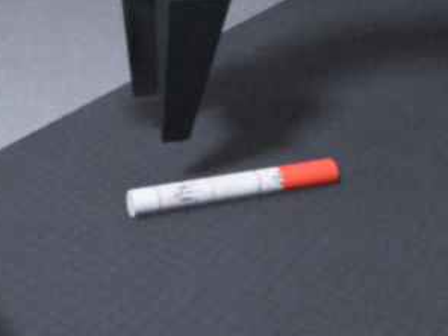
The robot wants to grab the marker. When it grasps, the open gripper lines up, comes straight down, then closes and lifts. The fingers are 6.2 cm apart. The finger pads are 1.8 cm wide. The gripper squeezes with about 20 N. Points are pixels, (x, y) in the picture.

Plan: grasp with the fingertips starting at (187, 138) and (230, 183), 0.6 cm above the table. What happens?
A finger hits the marker on the way in.
